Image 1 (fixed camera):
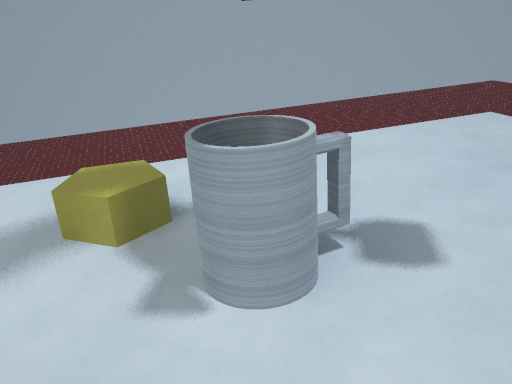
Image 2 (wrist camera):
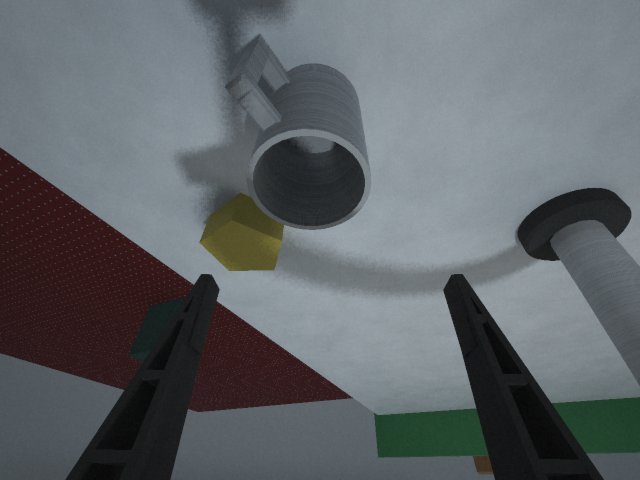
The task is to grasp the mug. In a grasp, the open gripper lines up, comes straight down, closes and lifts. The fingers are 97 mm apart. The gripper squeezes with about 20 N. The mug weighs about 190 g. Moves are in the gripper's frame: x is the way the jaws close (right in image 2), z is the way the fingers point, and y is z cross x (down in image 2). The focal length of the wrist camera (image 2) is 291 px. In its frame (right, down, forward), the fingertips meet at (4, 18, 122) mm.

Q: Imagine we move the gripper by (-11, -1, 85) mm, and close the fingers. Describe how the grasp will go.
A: It's held firmly, and lifts cleanly.
